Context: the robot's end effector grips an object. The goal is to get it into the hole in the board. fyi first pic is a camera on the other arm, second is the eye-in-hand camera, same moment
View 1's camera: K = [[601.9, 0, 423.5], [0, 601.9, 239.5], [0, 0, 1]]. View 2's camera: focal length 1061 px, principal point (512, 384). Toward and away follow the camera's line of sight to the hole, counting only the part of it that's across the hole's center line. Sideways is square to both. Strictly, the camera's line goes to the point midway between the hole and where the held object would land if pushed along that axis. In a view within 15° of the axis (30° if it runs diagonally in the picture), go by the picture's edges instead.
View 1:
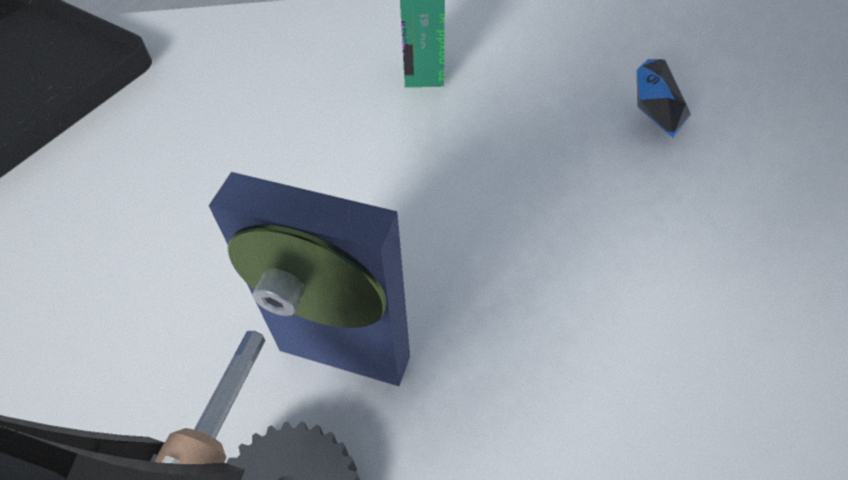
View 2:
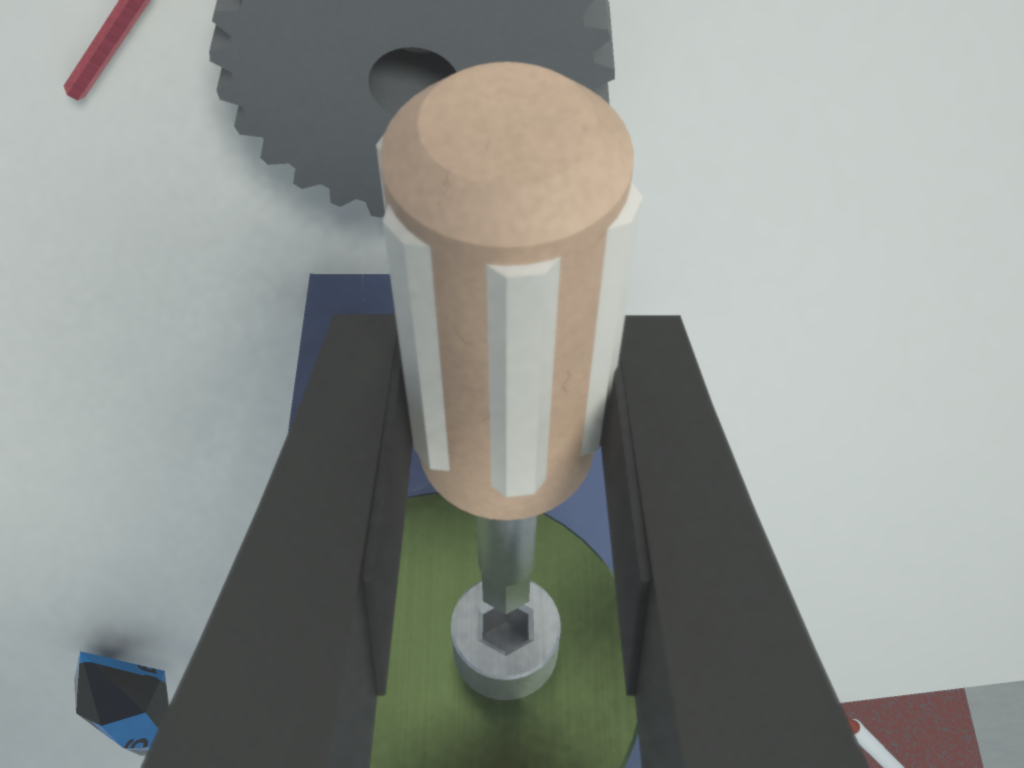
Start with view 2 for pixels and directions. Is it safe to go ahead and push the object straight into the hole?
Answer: Yes. It's lined up and straight, so guide it straight in.
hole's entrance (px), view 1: (273, 303)
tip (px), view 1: (256, 334)
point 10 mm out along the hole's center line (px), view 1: (260, 327)
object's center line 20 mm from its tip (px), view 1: (229, 386)
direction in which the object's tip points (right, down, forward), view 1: [0.30, -0.78, 0.55]
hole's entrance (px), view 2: (505, 624)
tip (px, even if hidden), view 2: (506, 590)
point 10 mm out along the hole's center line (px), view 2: (506, 598)
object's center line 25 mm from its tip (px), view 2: (506, 507)
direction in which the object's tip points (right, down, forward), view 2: [-0.01, 0.56, 0.83]
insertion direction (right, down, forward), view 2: [-0.01, 0.56, 0.83]
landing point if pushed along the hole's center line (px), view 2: (505, 624)
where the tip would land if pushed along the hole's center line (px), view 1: (273, 303)
